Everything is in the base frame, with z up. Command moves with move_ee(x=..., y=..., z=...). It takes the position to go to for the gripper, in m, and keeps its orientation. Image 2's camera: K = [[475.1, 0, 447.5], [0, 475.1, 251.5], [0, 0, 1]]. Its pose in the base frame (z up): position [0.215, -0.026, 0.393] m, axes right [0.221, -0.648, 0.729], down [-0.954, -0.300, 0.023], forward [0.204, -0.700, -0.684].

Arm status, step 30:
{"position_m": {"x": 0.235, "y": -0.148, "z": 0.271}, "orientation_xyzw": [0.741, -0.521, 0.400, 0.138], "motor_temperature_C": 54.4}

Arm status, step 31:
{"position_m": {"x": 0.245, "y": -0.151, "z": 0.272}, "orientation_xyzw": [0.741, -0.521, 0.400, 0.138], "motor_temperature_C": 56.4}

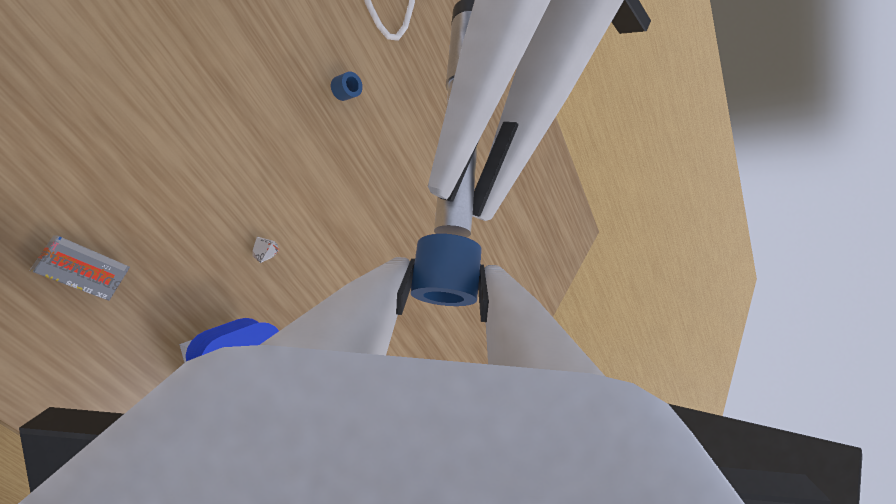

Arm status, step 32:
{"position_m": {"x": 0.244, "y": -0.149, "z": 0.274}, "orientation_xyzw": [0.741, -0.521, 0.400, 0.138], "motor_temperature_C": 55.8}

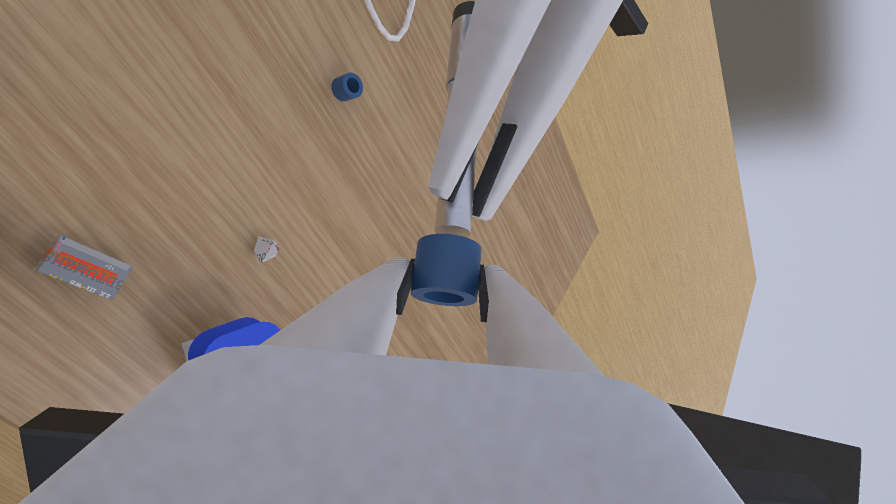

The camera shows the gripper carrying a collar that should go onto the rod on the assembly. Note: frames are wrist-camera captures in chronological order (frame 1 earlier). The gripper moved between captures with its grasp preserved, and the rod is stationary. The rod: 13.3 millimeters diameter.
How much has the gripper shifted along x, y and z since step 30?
{"x": 0.009, "y": -0.001, "z": 0.003}
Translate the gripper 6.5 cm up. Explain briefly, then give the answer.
Now at {"x": 0.244, "y": -0.149, "z": 0.274}
Move by {"x": 0.000, "y": 0.000, "z": 0.065}
x: 0.244 + 0.000 = 0.244
y: -0.149 + 0.000 = -0.149
z: 0.274 + 0.065 = 0.339
Final answer: move_ee(x=0.244, y=-0.149, z=0.339)
